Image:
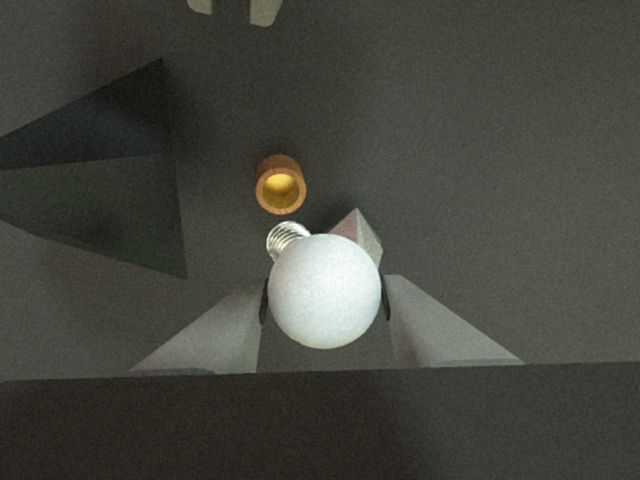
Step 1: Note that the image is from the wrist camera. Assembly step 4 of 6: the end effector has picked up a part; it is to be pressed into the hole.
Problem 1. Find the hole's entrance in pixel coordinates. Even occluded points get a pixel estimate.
[281, 191]

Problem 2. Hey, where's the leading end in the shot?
[286, 240]

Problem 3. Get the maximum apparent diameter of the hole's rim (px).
37 px

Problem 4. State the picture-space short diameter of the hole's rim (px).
35 px

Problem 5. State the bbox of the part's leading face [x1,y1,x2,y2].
[267, 221, 305, 257]

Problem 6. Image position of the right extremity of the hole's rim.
[299, 189]

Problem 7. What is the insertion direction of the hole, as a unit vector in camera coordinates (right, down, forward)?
[-0.14, -0.47, 0.87]

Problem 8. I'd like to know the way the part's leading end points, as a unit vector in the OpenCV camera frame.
[-0.39, -0.41, 0.82]

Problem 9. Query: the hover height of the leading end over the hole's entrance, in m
0.0461 m

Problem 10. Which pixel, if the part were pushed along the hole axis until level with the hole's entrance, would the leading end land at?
[281, 195]

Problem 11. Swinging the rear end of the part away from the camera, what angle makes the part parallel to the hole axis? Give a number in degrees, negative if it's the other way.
1

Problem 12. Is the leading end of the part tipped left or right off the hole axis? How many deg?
left, 15°

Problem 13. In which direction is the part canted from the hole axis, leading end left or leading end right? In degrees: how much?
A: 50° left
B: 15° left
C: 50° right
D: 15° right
B

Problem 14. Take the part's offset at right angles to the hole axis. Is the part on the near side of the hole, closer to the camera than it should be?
No
